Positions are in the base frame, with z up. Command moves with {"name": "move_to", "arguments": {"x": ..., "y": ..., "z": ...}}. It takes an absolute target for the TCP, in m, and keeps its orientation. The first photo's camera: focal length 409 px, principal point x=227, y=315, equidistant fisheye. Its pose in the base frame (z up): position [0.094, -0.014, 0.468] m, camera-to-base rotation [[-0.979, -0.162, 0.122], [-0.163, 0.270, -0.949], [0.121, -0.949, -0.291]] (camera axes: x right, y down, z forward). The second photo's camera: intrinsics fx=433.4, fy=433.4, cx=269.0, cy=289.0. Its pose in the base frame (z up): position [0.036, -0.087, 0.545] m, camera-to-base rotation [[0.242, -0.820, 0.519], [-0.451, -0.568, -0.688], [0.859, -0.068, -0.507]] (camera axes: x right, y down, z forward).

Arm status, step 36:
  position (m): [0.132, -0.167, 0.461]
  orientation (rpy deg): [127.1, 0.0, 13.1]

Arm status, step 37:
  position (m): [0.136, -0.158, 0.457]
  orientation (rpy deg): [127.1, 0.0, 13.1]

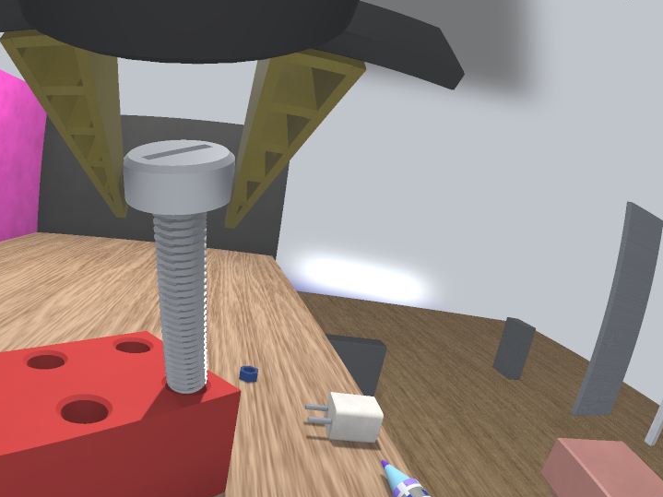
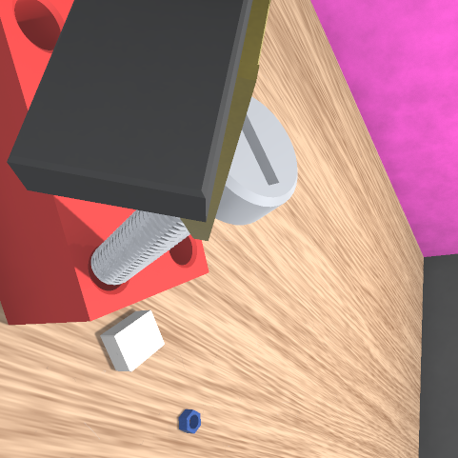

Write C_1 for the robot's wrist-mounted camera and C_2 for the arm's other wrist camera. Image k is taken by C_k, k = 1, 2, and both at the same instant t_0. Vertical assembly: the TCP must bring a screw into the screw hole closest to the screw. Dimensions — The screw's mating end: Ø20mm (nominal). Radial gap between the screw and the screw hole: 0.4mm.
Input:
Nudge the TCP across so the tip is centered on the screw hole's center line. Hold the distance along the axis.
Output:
{"name": "move_to", "arguments": {"x": 0.136, "y": -0.161, "z": 0.457}}

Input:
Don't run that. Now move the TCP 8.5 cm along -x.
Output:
{"name": "move_to", "arguments": {"x": 0.051, "y": -0.158, "z": 0.457}}

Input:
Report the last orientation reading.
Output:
[127.1, 0.0, 13.1]

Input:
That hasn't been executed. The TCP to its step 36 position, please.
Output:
{"name": "move_to", "arguments": {"x": 0.132, "y": -0.167, "z": 0.461}}
